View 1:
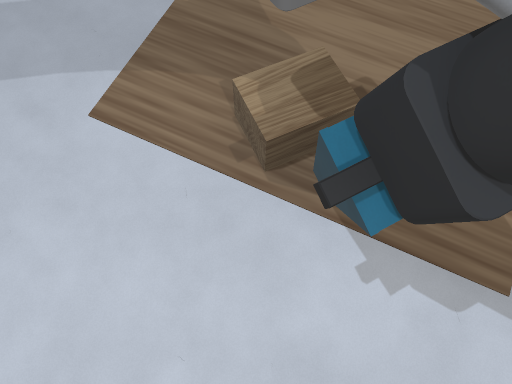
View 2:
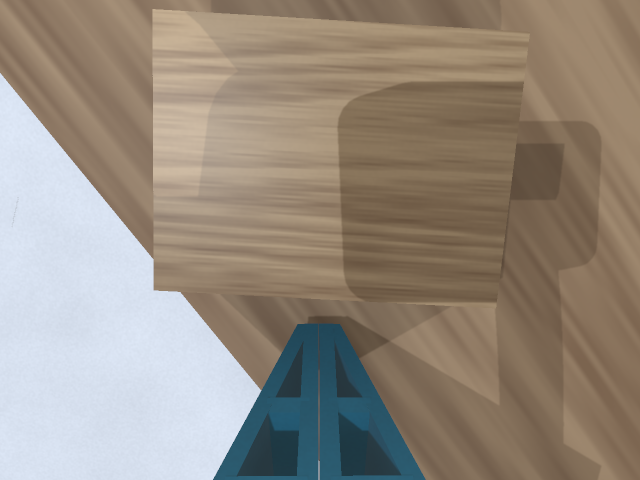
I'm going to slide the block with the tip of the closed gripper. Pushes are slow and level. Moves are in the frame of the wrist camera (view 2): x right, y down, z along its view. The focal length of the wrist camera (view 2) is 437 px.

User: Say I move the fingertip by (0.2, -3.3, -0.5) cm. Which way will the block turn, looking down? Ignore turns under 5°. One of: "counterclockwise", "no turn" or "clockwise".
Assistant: no turn
